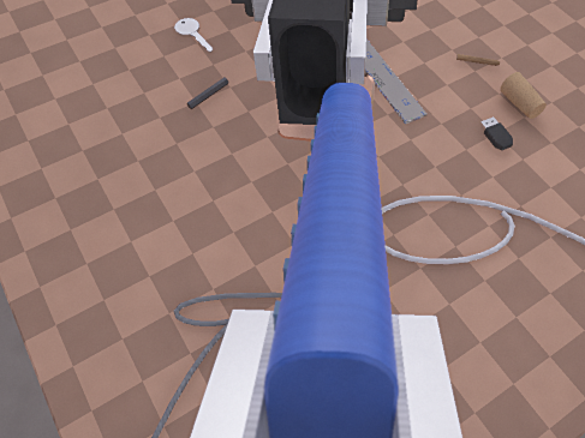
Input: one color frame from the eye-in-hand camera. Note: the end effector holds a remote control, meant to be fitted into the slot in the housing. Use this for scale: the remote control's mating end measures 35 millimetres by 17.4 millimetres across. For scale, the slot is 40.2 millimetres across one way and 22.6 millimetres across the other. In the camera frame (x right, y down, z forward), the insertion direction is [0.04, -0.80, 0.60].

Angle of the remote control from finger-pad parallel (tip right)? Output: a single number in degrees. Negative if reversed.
0
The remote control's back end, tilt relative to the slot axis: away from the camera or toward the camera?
Toward
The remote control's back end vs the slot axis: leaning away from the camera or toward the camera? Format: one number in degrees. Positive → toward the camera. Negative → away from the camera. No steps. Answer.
+17
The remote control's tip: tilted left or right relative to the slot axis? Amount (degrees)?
Right, 1 deg
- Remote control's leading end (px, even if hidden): [346, 132]
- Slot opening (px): [308, 77]
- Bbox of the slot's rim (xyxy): [278, 26, 336, 119]
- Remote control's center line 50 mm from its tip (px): [343, 192]
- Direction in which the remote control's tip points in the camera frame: [0.02, -0.58, 0.82]
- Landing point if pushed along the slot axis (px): [349, 83]
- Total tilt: 18 deg
